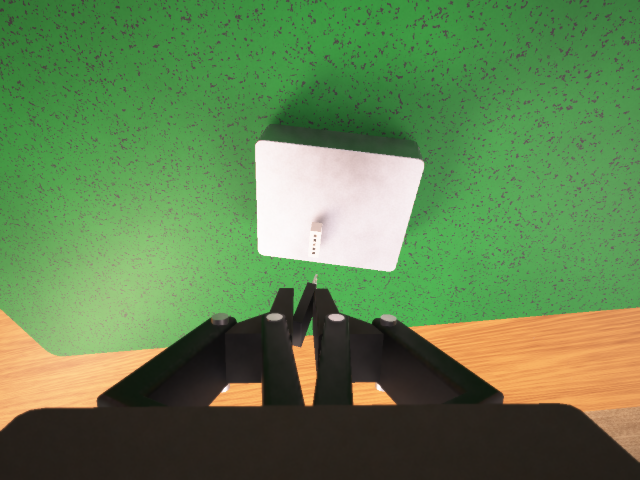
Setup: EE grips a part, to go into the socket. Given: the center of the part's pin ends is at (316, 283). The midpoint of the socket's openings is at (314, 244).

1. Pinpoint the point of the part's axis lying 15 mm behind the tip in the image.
(305, 311)
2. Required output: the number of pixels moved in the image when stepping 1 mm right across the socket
2.2
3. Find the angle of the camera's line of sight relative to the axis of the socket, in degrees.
37
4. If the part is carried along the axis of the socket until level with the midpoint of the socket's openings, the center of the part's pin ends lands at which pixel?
(322, 243)
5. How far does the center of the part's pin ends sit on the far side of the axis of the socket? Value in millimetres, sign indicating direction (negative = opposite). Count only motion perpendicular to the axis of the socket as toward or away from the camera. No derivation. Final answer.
-1.5
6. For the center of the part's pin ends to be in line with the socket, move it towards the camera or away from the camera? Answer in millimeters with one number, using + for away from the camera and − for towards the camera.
1.5
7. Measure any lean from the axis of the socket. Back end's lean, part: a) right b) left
b
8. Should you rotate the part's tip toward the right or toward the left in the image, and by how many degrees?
Toward the left, 9°
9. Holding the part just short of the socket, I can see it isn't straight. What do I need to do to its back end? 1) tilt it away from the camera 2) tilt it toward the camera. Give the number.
2
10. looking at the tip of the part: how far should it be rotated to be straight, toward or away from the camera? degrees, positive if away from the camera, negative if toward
+3°
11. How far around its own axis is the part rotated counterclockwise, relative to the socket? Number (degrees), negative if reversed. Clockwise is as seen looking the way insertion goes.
2
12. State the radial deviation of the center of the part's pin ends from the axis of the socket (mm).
3.9
